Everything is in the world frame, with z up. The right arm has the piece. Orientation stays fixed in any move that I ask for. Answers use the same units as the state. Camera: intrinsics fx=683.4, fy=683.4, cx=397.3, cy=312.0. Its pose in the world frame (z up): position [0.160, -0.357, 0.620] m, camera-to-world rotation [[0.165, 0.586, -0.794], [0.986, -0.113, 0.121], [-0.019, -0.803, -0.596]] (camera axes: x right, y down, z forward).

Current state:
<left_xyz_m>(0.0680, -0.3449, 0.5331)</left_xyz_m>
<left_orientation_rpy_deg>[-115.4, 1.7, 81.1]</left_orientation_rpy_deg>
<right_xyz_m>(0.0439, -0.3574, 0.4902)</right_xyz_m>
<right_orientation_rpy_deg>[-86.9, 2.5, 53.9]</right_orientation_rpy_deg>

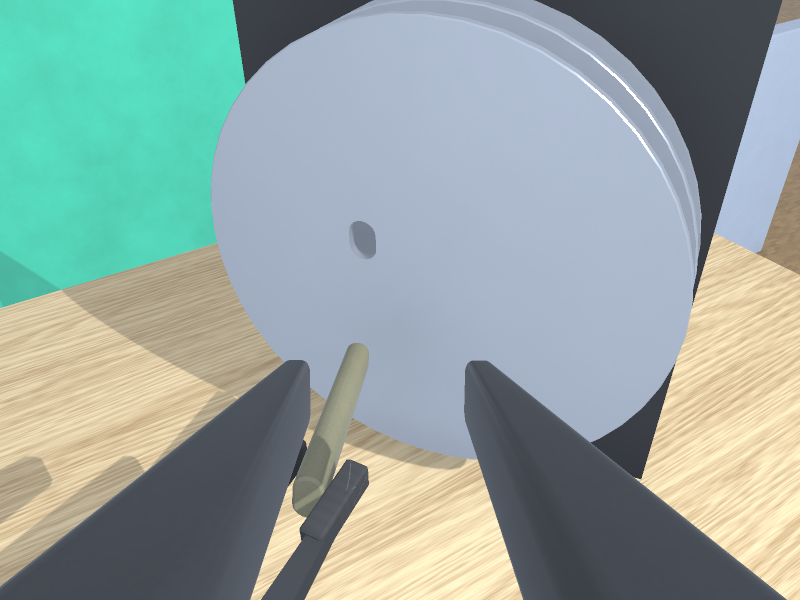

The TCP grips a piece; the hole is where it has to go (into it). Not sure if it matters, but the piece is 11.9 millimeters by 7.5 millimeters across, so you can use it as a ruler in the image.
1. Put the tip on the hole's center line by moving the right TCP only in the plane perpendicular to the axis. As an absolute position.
(0.0425, -0.3596, 0.5268)
